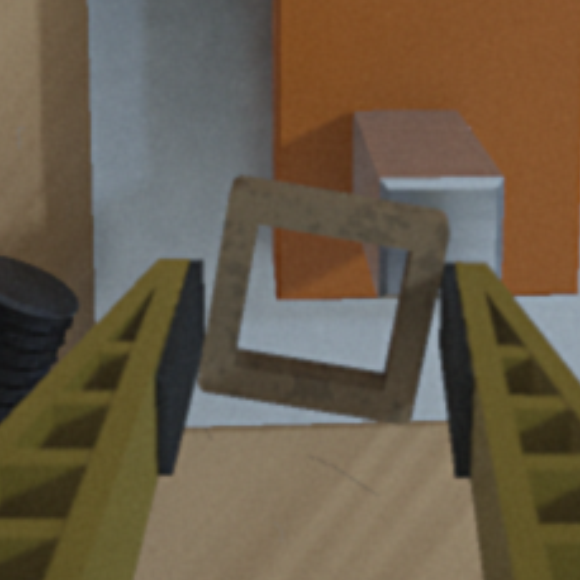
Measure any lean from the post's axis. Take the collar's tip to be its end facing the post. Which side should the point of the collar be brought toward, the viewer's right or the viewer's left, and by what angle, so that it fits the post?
The viewer's left, 5°

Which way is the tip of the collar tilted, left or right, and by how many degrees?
Right, 5 degrees

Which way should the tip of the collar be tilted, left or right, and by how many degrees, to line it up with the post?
Left, 5 degrees

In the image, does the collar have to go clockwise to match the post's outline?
No.

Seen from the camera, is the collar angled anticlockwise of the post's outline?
No

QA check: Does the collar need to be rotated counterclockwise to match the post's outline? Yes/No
Yes

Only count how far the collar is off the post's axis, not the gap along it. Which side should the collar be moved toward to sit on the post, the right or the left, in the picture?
right

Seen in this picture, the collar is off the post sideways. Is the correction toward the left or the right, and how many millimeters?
Toward the right, 12.6 mm

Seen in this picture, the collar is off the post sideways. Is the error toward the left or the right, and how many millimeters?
Toward the left, 12.6 mm

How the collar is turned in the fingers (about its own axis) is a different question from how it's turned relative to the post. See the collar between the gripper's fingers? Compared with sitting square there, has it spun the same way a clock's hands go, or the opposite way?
It has spun the same way as a clock's hands, by 10°.
